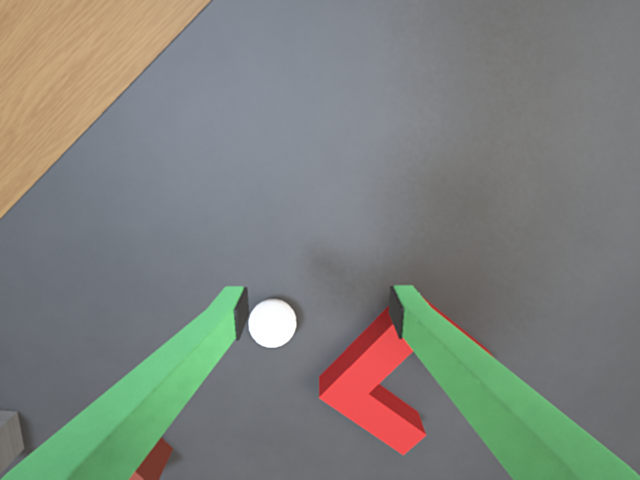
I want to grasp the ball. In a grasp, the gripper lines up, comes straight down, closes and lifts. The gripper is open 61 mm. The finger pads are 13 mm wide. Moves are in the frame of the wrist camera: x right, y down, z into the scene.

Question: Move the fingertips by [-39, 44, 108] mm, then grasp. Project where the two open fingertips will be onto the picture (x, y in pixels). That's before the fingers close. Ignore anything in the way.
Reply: [226, 333] and [308, 333]

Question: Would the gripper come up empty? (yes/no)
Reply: yes

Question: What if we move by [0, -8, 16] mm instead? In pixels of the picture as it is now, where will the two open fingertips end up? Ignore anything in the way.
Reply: [255, 278] and [382, 277]

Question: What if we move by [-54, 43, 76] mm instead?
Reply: [189, 345] and [283, 344]

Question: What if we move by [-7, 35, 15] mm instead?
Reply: [240, 367] and [369, 366]

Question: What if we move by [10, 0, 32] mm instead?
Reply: [281, 289] and [396, 288]
